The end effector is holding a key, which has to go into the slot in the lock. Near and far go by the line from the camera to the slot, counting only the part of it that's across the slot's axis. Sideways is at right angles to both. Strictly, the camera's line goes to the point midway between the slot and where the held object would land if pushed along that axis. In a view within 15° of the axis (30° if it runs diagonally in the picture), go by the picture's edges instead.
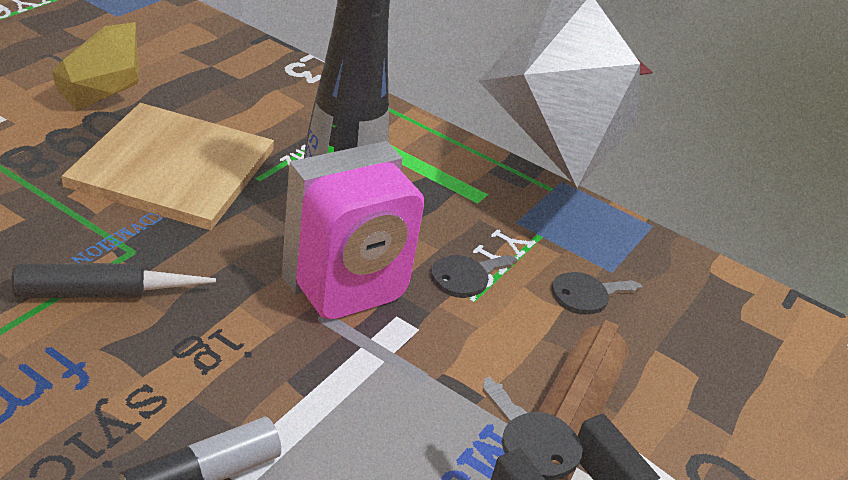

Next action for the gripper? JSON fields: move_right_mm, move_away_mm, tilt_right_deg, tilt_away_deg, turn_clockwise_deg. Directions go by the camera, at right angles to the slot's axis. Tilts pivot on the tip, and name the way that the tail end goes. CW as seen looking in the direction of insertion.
{"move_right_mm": -0.3, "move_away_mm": 0.0, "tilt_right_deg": 0, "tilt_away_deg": 0, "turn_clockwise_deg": 0}

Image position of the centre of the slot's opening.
(375, 245)

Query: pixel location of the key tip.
(486, 379)

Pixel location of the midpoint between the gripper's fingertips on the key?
(546, 450)

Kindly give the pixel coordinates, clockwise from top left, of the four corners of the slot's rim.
(366, 245), (385, 240), (384, 245), (365, 250)

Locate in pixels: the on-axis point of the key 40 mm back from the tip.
(561, 469)

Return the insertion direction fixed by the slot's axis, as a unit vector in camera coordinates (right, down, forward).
[-0.52, -0.59, 0.62]

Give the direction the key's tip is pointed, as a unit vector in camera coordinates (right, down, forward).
[-0.53, -0.59, 0.61]

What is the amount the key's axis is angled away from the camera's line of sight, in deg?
61.1°

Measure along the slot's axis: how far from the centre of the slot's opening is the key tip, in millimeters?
74.5 mm

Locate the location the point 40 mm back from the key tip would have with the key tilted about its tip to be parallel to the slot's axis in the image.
(560, 469)
